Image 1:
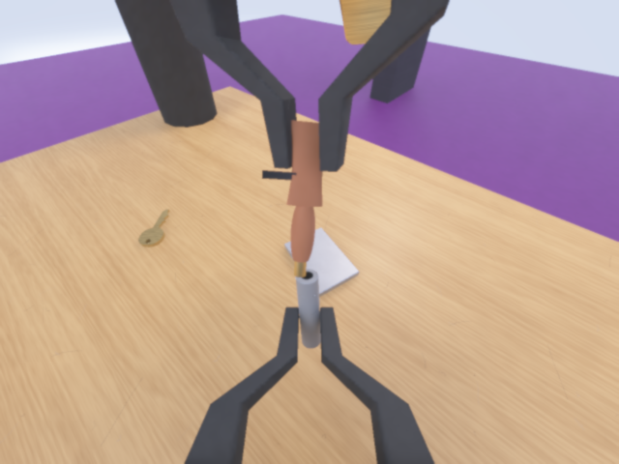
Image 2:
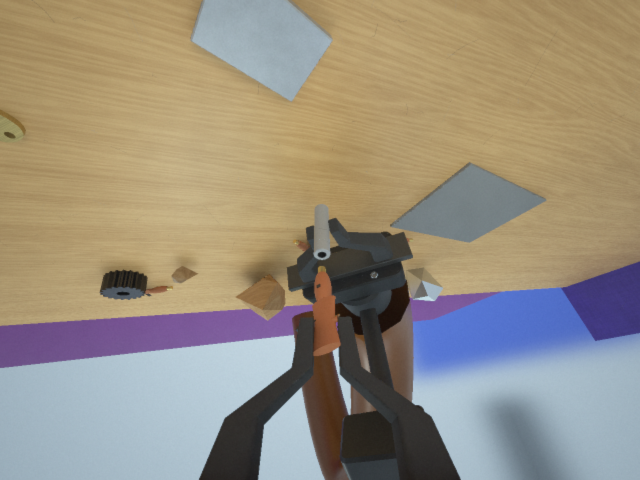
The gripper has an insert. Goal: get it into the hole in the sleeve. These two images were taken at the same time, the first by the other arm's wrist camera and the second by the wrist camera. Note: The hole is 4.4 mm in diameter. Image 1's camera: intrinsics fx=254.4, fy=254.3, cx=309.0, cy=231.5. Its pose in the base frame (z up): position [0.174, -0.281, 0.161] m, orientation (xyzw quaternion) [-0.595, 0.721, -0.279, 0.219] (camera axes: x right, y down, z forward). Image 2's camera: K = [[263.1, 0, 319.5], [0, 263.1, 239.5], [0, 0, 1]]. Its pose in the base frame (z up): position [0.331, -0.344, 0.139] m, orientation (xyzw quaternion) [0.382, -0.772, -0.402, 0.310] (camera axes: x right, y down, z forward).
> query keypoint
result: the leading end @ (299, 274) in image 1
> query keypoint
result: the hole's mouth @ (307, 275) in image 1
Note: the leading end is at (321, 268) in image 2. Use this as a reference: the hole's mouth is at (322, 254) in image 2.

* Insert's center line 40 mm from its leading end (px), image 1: (308, 151)
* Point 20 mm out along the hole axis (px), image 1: (303, 227)
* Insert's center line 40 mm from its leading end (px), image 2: (325, 331)
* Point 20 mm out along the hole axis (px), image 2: (322, 287)
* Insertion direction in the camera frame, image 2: [0.00, -0.71, 0.71]
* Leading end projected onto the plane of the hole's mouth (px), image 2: (321, 261)
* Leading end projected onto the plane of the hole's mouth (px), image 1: (300, 285)
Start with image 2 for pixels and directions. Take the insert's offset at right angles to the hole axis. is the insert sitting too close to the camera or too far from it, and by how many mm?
too far from the camera, 5.5 mm
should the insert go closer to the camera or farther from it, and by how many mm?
closer to the camera, 5.5 mm
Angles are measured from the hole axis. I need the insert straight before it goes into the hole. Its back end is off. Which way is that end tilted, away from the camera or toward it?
Toward the camera.
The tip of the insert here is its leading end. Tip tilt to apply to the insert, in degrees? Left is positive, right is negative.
-2°
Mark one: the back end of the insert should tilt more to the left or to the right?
left
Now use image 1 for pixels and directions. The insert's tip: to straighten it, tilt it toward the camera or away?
Away, by 13°.
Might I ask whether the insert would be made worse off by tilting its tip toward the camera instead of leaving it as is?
Yes
